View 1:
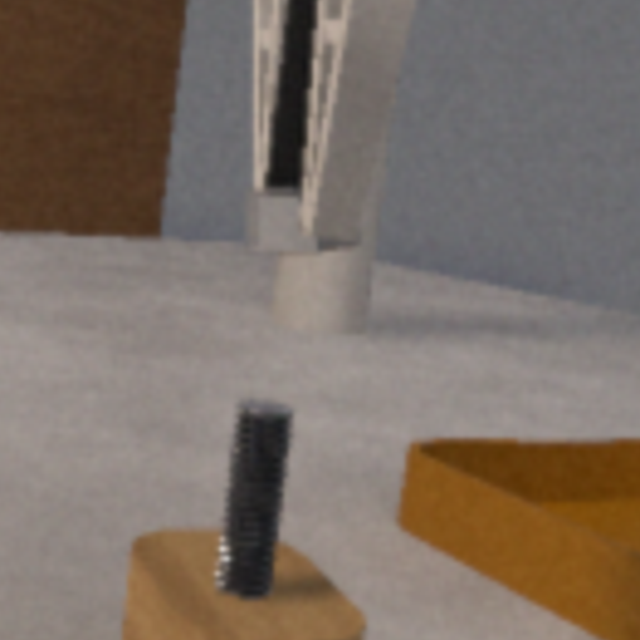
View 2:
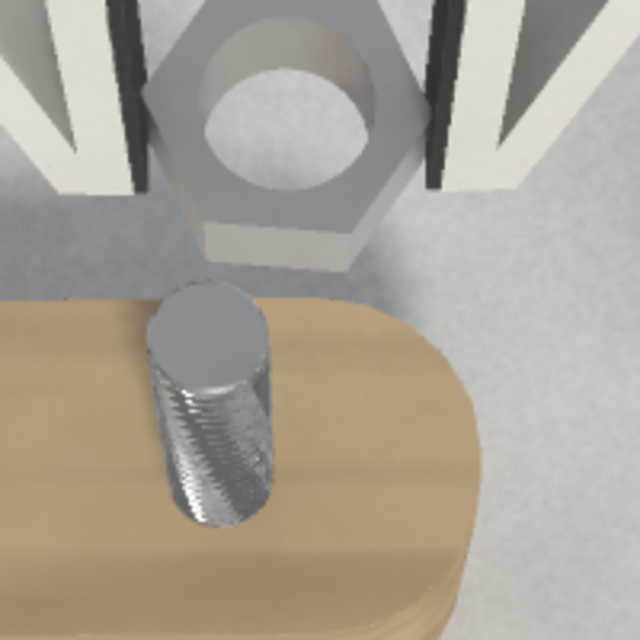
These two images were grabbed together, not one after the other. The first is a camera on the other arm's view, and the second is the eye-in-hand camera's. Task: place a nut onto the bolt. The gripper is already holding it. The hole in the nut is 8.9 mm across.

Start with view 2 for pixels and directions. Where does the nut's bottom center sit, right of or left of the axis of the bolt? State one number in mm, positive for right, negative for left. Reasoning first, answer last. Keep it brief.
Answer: Bottom at (285, 151), bolt at (207, 335)
Gap along the axis ≈ 21.7 mm
Pushed straight on, it lands at (287, 324)
Its miss has a component of 80.0 px right
Scale that way ≈ 15.91 px/mm
Offset = 80.0 / 15.91 = 5.0 mm
=> 5.0
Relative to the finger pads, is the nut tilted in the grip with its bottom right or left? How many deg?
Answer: left, 1 degree
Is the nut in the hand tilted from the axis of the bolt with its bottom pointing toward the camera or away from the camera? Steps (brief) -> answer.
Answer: Bottom at (285, 151)
10 mm back along its center line: (288, 78)
If it were straight, that would be at (284, 48)
The difference has a component of 29.2 px toward the camera
At about 18.44 px/mm, that's 29.2 / 18.44 = 1.6 mm
Its upper end leans asin(1.6 / 10) = 9° that way, so its bottom points away from the camera
=> away
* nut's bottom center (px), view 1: (303, 245)
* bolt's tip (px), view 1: (265, 406)
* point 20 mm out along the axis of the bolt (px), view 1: (284, 254)
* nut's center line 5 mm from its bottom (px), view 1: (302, 205)
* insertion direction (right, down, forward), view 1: [-0.12, 0.98, 0.14]
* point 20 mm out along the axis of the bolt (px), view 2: (193, 180)
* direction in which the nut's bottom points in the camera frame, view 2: [-0.01, 0.07, 1.00]
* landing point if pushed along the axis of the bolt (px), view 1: (282, 414)
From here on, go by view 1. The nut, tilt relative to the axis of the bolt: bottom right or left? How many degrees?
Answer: right, 8 degrees
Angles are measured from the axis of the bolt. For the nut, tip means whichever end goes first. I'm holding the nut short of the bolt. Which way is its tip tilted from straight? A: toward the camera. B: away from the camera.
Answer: B
